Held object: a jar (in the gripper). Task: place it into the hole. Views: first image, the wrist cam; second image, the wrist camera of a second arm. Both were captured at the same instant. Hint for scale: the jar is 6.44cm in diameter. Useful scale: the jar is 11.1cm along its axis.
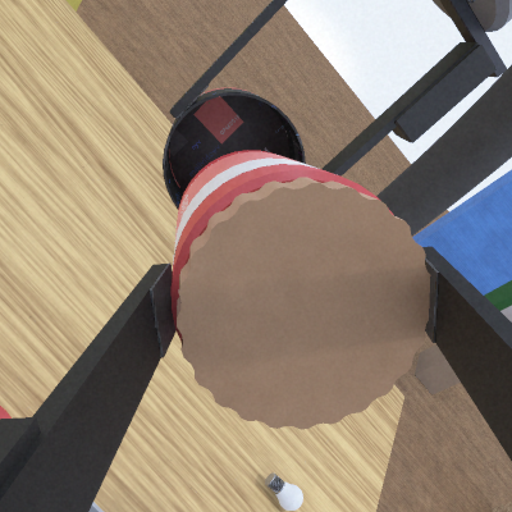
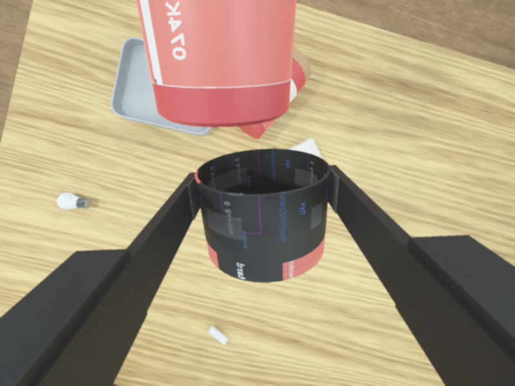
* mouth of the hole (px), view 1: (235,169)
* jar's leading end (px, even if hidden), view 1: (250,225)
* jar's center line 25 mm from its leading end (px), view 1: (258,237)
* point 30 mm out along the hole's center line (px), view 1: (240,183)
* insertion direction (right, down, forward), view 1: [-0.13, -0.43, 0.89]
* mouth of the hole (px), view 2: (261,166)
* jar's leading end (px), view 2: (224,110)
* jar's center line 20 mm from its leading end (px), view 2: (222,66)
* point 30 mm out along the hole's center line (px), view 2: (258,104)
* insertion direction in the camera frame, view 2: [0.06, 0.90, 0.43]
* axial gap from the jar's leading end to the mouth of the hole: 27.3 mm
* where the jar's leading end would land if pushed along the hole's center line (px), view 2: (230,162)
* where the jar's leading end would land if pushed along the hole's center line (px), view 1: (245,209)
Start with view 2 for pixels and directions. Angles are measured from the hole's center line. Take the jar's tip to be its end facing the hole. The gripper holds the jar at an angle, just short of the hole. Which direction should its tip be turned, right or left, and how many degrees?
Right, 3 degrees
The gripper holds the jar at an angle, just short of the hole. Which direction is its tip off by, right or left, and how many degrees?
Left, 3 degrees
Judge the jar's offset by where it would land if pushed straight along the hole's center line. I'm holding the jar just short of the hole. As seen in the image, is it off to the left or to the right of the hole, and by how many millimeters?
To the left, 16.4 mm
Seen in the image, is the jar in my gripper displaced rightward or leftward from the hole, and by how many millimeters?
Leftward, 16.4 mm
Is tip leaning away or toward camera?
away
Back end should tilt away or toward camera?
away
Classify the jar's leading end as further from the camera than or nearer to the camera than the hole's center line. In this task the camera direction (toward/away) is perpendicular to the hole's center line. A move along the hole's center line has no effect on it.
further
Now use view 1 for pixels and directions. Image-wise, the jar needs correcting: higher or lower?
Higher
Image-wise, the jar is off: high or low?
Low
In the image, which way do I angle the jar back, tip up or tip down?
Tip up
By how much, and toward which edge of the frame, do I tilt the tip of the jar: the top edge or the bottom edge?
6° toward the top edge
